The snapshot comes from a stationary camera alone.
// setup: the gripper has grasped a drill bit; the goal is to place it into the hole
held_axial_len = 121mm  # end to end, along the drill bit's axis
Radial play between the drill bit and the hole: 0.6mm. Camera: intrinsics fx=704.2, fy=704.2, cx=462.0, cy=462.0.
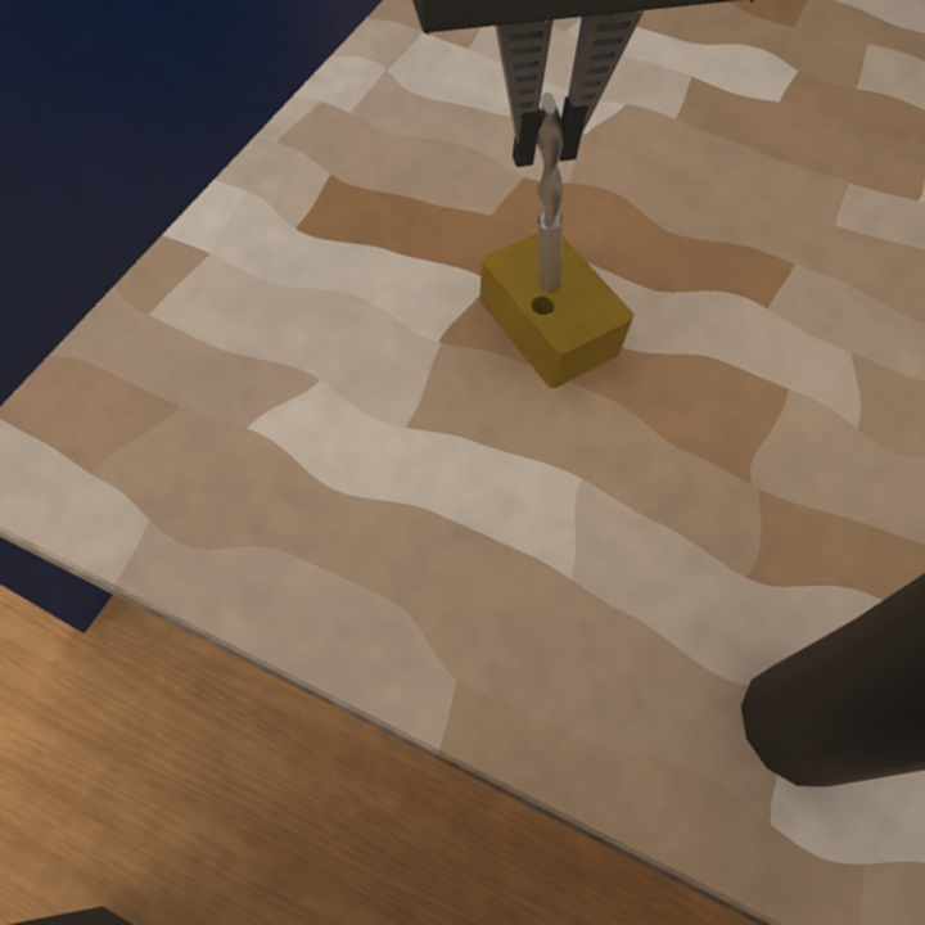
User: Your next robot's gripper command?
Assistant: Tilt the drill bit's rear end 7.7° to the right and 6.6° away from the viewer, pivoting on its lower end. Shift the drill bit 2 mm to the left and 1 mm toward the viewer. Then slide it straight in.
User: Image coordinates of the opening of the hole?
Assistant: [542, 305]
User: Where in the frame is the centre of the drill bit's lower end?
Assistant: [550, 286]
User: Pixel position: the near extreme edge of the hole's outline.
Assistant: [541, 314]
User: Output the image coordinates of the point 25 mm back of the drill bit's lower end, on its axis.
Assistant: [550, 256]
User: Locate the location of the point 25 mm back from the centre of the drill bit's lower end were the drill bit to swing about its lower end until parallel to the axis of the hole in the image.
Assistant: [557, 253]
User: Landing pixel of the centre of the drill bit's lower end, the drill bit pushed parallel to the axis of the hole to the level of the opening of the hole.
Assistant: [547, 305]
